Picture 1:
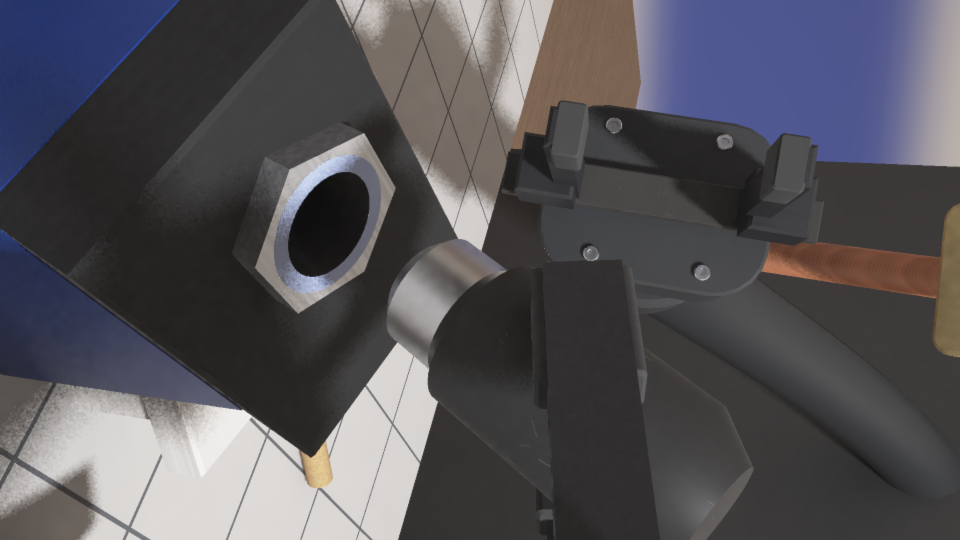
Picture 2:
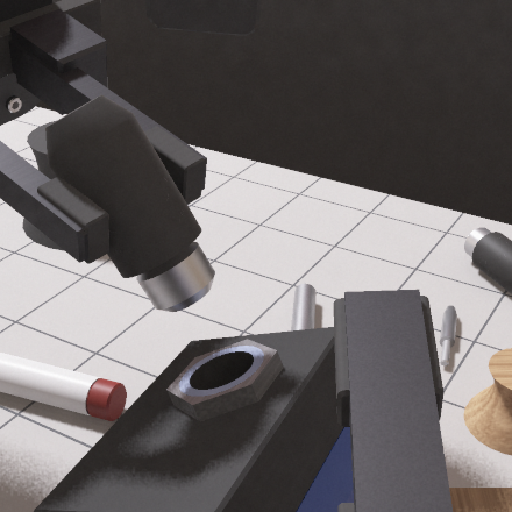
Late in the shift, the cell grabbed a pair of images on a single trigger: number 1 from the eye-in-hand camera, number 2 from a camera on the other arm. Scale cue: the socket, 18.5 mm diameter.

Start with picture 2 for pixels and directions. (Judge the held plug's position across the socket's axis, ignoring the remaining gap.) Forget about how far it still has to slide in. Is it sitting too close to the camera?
No
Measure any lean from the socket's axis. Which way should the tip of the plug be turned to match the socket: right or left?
Left
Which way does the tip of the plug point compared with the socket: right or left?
Right
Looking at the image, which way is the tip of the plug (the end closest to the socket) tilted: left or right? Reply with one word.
right
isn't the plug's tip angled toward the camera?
yes
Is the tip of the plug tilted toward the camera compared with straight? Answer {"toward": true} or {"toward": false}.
{"toward": true}
